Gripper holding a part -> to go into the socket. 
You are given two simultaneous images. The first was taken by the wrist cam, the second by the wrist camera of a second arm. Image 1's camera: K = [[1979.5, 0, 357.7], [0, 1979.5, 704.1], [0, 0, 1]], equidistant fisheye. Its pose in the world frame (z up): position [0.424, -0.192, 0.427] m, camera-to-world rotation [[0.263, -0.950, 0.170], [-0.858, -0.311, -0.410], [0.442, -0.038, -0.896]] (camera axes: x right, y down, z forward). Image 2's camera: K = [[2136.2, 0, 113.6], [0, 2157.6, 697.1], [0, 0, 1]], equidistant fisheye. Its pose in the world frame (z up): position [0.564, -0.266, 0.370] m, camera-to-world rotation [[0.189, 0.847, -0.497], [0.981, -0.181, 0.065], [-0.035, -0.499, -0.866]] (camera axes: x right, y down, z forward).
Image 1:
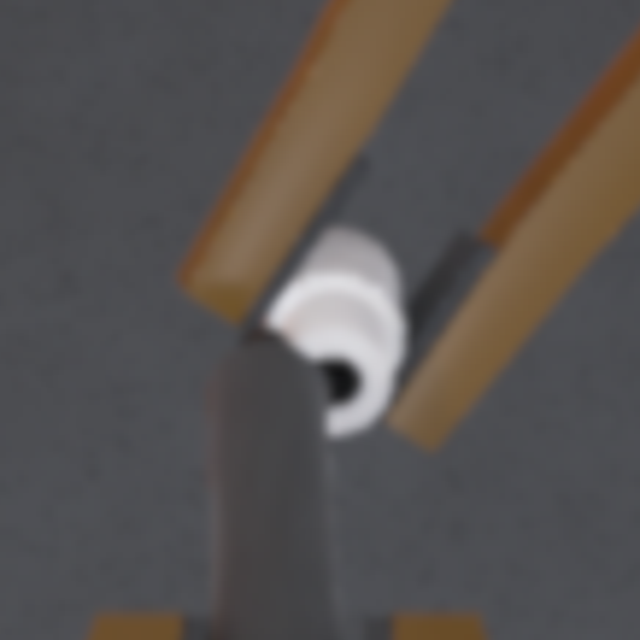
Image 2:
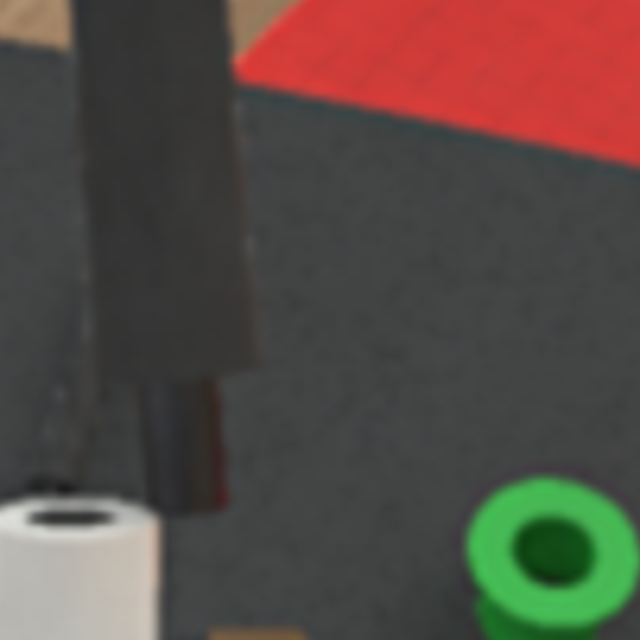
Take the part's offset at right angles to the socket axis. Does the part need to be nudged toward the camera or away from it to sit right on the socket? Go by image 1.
Away from it

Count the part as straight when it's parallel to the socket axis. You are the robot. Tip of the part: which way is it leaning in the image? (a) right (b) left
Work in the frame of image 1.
b

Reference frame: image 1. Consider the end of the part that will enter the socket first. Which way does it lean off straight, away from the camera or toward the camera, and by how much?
Toward the camera, 4°

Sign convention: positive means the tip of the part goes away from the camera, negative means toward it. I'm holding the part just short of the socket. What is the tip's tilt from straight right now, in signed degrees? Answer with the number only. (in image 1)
-4
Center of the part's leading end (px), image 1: (264, 349)
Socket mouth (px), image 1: (333, 382)
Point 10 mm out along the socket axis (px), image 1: (333, 427)
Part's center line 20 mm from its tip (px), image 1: (269, 454)
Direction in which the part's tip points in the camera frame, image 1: [-0.06, -0.61, 0.79]
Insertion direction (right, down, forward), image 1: [-0.01, -0.56, 0.83]
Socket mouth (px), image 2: (70, 518)
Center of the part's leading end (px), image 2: (186, 509)
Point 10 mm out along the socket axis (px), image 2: (69, 362)
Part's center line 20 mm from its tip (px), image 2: (163, 197)
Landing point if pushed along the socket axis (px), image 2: (186, 515)
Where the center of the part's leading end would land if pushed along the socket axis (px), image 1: (264, 347)
